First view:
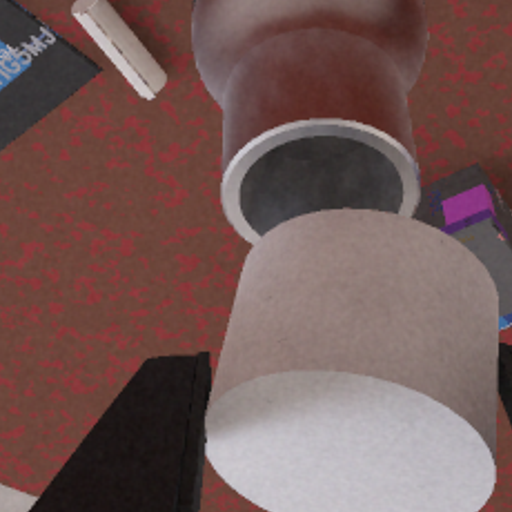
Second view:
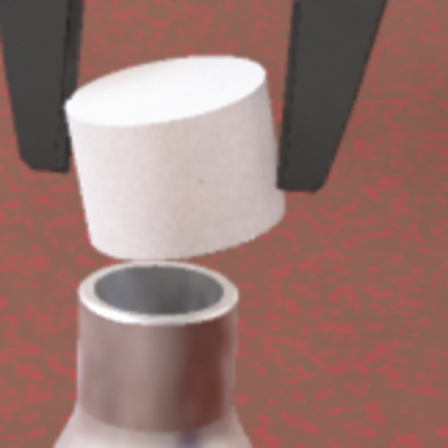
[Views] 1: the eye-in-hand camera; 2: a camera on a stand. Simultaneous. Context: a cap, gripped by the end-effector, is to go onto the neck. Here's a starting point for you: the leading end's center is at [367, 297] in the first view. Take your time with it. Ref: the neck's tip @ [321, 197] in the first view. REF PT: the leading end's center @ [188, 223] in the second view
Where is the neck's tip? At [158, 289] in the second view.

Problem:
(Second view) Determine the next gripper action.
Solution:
Swing the cap's back end 11° right, pivoting on its leading end. Shift the cap 4 mm left and 5 mm to the far side. Then guide it straight on.
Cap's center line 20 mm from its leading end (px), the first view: [348, 441]
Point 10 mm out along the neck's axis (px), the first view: [325, 254]
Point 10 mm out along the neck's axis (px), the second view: [160, 232]
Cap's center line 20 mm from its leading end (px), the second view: [167, 104]
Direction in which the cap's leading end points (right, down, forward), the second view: [0.16, 0.89, 0.42]
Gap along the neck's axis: 14 mm
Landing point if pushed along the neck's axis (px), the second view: [185, 301]
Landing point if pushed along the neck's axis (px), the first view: [359, 217]

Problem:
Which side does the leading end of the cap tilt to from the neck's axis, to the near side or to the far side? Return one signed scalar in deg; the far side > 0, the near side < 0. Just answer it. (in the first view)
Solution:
0
